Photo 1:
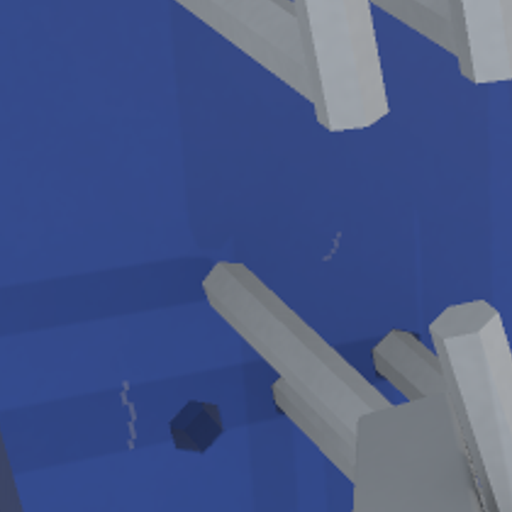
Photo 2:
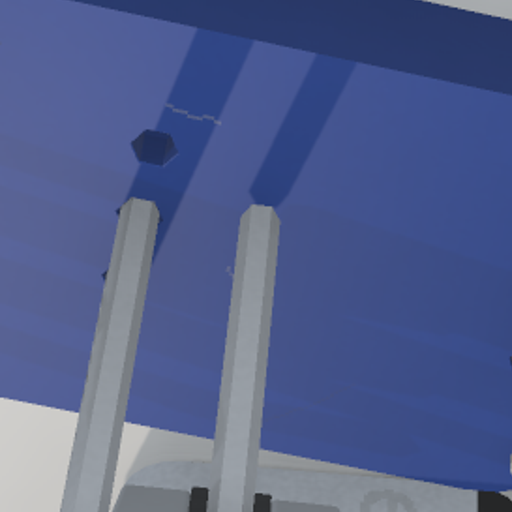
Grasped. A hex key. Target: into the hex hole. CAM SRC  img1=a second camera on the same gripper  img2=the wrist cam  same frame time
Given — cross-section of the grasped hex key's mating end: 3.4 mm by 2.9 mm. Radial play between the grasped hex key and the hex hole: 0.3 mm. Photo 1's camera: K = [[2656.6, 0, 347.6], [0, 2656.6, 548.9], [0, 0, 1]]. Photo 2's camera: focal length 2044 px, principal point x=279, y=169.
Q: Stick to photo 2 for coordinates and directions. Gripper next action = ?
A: Turn the hex key 7° clockwise, as seen from its back end. Shift the hex key 10 mm left and 4 mm towards the camera. Then push it straight in.
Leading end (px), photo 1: x=225, y=283
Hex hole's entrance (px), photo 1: x=197, y=427
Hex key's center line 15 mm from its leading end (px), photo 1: x=311, y=367
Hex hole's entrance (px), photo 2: x=154, y=148
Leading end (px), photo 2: x=260, y=217
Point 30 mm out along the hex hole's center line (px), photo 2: x=110, y=394
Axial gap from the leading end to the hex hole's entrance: 2 mm
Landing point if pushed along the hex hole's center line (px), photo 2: x=261, y=205
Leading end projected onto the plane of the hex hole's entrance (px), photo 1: x=216, y=275

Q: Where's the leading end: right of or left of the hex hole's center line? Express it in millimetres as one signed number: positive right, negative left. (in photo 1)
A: 2

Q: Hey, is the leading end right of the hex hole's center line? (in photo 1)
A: Yes
